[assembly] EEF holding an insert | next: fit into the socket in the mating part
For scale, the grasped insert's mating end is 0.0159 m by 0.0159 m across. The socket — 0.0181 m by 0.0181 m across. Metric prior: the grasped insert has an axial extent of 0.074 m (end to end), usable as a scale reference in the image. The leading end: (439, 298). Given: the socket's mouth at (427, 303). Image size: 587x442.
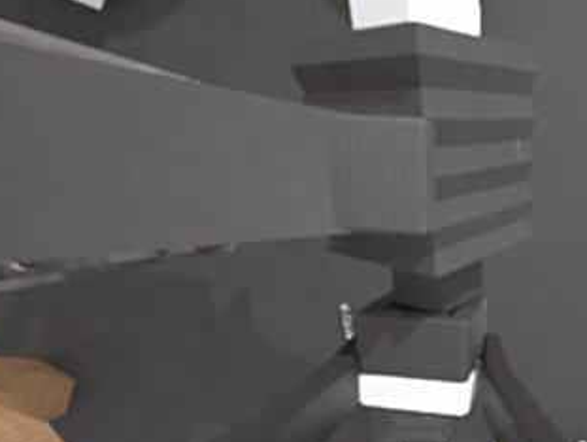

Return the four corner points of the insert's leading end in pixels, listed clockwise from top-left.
(397, 301), (437, 283), (480, 294), (442, 315)

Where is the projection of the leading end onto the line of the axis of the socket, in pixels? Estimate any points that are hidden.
(427, 296)

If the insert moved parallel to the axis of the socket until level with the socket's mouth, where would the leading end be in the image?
(439, 304)

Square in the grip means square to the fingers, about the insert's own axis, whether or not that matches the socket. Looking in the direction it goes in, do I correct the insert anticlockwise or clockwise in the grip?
anticlockwise

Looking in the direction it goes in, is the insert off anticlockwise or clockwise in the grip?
clockwise

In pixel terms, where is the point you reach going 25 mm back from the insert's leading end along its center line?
(432, 198)

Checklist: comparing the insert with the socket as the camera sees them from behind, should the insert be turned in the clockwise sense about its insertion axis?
No

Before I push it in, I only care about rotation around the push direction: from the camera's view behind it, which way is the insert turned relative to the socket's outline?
Clockwise

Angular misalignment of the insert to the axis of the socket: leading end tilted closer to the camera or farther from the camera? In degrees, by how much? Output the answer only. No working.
8.1 deg farther

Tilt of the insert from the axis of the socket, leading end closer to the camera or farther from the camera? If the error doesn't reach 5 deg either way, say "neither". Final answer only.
farther

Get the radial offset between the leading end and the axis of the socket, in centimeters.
0.33
